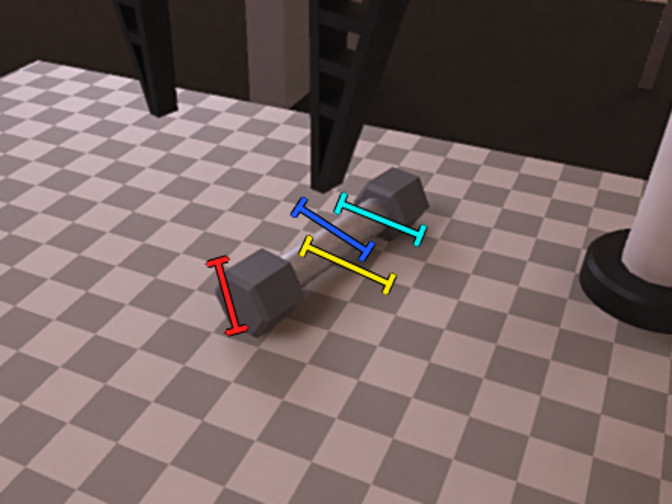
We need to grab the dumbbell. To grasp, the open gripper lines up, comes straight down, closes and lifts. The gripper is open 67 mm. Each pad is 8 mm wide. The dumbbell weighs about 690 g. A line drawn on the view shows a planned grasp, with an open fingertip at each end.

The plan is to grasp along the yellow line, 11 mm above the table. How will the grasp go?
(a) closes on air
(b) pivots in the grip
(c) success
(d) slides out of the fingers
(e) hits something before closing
c
